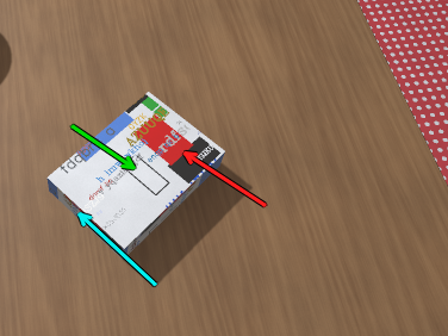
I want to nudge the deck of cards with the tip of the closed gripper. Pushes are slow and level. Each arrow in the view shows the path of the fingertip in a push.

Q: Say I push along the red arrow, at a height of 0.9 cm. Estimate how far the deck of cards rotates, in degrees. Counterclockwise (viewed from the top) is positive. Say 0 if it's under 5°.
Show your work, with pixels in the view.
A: The push goes from [264, 204] to [185, 153].
In the view, it goes mostly left.
The center of mass is at [136, 171].
The push's line passes above the center of mass.
Pushing left, above the center of mass, turns it counterclockwise.
Answer: 26
